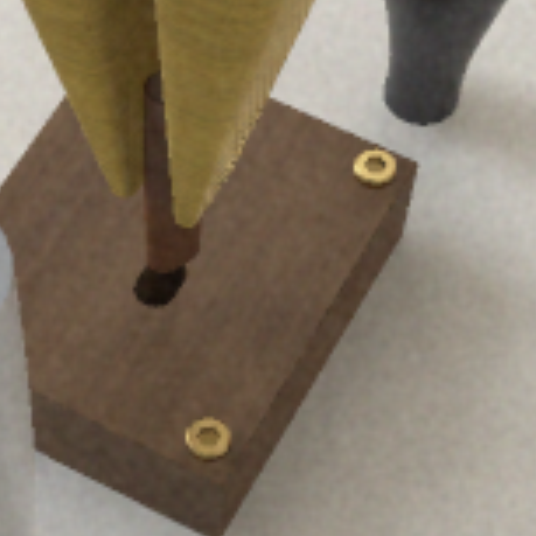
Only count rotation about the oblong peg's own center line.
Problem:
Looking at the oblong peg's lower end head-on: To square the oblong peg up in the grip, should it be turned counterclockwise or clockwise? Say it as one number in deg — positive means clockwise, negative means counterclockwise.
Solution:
27
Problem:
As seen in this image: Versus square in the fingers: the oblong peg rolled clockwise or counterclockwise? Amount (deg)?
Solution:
Clockwise, 27°
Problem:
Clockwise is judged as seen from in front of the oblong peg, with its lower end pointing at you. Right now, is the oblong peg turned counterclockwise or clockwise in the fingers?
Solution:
Counterclockwise
